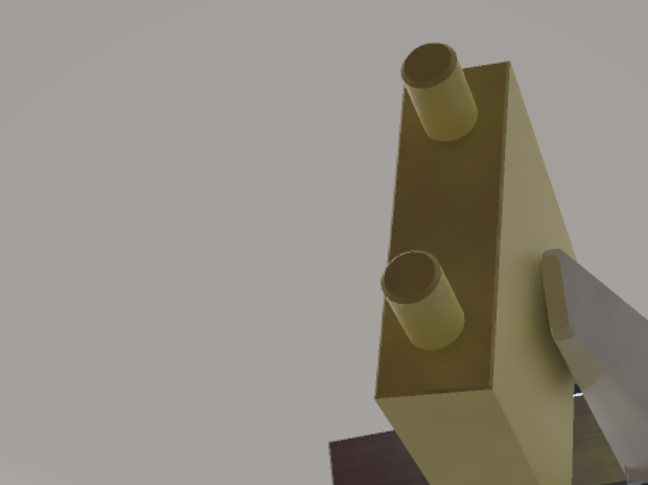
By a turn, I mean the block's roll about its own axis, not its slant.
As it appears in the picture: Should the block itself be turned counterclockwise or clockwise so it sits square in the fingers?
Counterclockwise
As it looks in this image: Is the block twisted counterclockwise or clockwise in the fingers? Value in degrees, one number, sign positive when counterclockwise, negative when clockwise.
-7
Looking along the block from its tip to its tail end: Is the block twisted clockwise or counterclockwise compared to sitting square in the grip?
Clockwise
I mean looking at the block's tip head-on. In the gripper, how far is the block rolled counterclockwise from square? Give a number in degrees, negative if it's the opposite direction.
-7
